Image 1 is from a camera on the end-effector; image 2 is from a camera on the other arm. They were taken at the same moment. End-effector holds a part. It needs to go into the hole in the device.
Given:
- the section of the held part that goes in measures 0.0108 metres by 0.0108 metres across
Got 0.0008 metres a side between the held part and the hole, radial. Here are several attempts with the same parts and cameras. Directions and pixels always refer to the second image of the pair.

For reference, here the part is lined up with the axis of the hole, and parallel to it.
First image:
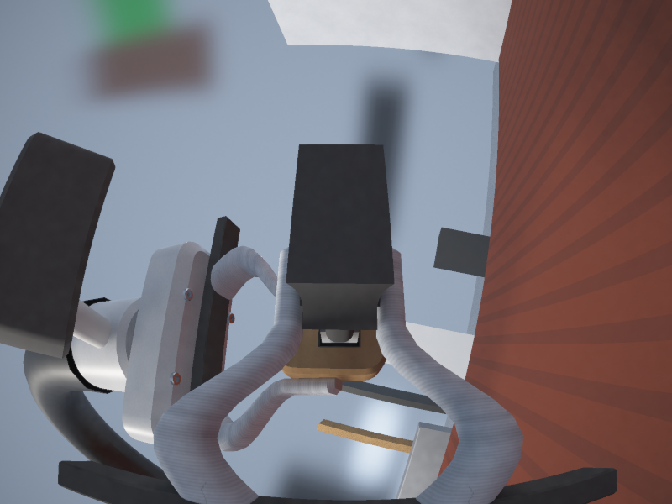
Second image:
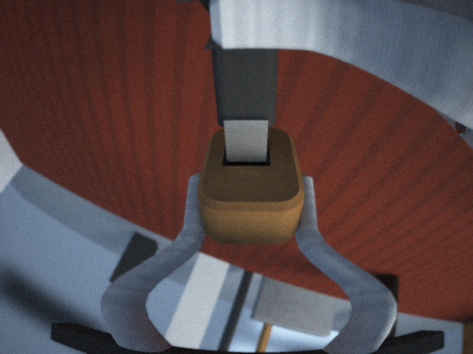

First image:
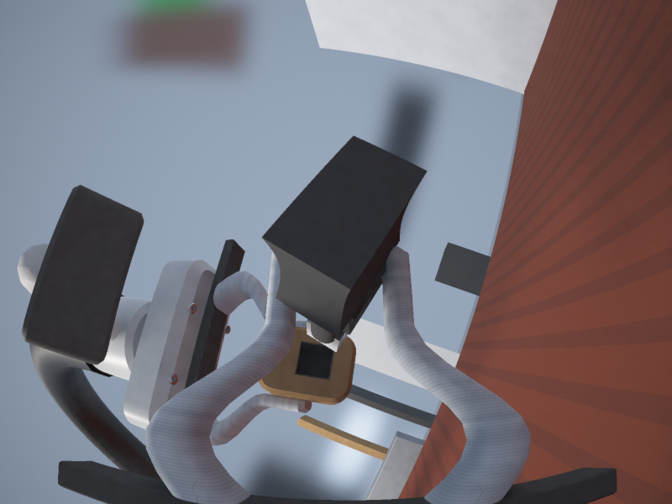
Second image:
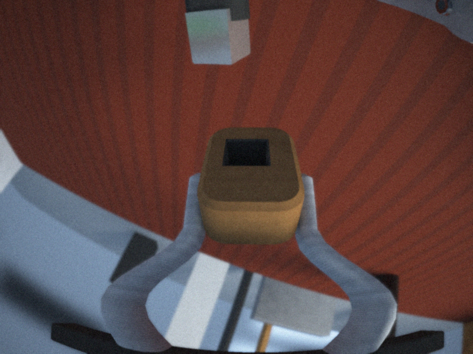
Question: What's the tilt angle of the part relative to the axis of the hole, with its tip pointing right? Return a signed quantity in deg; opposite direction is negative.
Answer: 2
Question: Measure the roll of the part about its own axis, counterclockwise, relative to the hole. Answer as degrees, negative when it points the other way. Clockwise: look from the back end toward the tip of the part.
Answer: -23
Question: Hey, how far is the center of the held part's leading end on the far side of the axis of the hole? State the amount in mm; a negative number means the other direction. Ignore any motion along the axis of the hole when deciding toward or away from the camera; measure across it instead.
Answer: 5
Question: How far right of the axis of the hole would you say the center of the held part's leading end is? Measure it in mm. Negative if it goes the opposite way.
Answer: -5
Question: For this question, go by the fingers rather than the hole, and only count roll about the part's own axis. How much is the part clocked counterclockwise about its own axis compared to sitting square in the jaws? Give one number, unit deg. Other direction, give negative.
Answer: -31
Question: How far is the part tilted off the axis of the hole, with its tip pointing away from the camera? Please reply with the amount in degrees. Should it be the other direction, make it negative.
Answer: -1
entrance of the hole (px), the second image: (246, 151)
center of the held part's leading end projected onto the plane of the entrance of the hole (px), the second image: (228, 143)

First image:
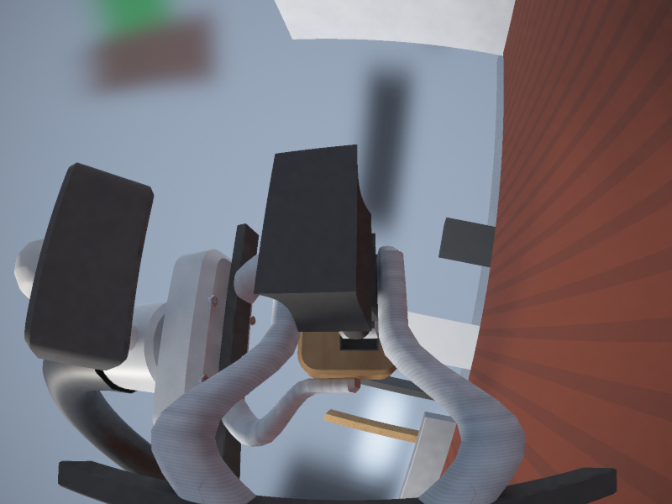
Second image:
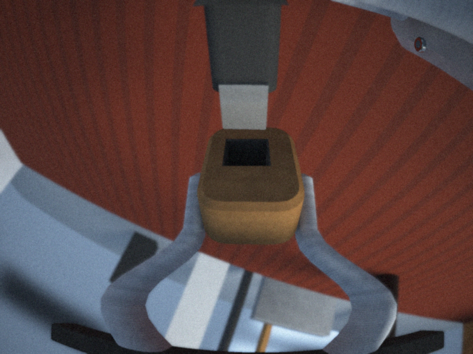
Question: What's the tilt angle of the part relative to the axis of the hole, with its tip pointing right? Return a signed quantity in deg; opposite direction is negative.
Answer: 0
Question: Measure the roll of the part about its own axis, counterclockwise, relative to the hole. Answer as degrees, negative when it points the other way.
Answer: -1
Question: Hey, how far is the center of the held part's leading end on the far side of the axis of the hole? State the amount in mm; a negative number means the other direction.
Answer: 0
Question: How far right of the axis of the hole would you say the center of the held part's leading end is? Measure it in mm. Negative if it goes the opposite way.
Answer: 0
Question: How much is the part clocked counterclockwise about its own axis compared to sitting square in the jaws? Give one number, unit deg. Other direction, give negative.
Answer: -1
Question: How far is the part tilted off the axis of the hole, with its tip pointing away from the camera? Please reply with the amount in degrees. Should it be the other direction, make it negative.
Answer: 9
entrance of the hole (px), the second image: (246, 151)
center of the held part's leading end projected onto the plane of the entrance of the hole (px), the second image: (245, 151)

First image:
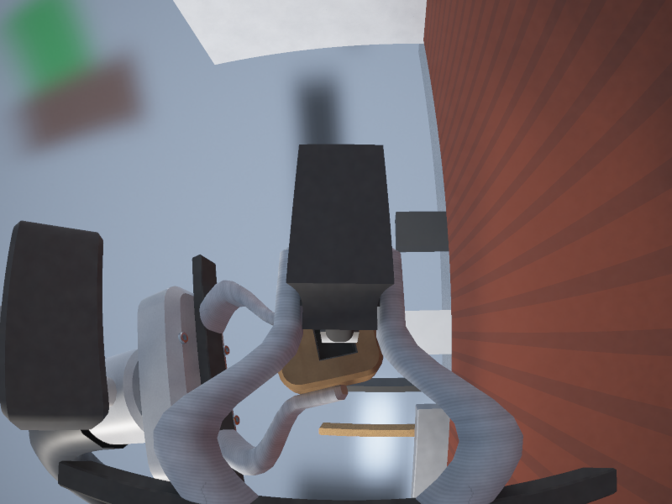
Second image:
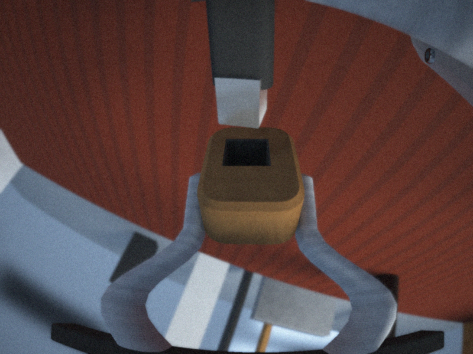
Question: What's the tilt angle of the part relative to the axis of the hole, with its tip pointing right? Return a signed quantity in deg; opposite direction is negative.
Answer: 0
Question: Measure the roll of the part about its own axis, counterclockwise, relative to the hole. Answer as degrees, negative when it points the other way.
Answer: -13
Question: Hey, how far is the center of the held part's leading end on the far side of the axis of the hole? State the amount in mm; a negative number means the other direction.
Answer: 2
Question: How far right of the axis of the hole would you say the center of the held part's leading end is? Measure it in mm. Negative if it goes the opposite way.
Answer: -1
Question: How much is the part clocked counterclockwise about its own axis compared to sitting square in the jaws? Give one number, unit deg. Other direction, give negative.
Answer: 0
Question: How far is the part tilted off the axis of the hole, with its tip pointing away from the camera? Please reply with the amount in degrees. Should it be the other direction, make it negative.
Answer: 0
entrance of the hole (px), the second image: (246, 151)
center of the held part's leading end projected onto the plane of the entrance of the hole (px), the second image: (244, 147)
